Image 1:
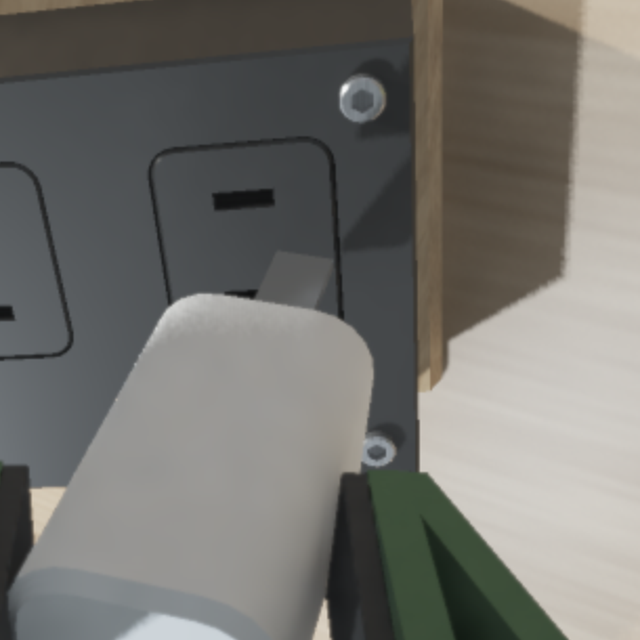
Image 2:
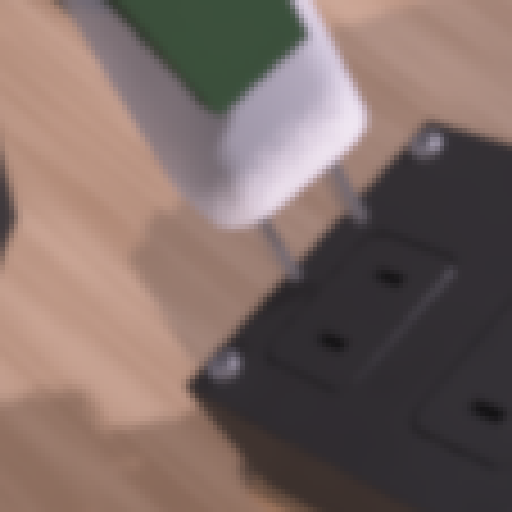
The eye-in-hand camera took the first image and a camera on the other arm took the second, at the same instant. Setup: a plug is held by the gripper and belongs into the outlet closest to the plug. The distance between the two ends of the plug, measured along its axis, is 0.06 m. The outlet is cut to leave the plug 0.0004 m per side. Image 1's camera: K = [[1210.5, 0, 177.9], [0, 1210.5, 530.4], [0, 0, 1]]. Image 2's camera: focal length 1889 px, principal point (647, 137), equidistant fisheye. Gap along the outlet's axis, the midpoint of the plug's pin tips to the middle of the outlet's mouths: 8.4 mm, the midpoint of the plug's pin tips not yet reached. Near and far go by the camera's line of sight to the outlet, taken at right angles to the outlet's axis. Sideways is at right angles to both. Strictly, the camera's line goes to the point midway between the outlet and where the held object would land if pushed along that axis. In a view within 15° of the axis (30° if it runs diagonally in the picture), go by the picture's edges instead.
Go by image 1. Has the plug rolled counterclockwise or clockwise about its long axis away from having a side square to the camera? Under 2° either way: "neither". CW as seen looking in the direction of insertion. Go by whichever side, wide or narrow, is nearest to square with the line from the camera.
Counterclockwise
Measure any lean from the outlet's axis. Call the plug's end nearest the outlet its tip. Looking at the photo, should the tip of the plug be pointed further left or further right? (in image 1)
It should be pointed further left.
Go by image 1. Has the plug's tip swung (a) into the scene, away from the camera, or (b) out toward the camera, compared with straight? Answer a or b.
b
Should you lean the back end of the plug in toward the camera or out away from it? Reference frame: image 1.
toward
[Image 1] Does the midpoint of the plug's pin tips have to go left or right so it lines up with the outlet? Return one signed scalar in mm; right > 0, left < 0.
-7
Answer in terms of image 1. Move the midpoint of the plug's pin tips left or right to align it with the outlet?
Left
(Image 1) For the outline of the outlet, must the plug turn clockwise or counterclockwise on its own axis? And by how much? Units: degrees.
Counterclockwise, 9°
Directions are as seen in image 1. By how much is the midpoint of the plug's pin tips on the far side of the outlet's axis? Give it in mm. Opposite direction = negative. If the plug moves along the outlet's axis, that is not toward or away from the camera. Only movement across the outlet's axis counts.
2
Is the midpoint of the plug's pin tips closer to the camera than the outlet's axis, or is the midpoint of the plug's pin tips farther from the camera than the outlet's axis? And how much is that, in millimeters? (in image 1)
Farther, 2 mm
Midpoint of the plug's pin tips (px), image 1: (300, 308)
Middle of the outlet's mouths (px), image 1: (248, 250)
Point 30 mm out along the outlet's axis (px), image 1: (225, 392)
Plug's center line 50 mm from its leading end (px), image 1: (174, 618)
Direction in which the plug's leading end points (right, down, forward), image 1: [0.28, -0.65, 0.70]
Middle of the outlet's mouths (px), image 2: (358, 308)
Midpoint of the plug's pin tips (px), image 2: (320, 241)
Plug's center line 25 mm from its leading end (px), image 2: (252, 120)
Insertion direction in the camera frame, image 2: [0.38, 0.71, 0.59]
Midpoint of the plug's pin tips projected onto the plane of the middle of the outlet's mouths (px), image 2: (348, 280)
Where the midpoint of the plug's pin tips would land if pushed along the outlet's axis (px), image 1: (304, 272)
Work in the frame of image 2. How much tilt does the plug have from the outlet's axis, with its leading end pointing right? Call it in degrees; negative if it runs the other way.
-4
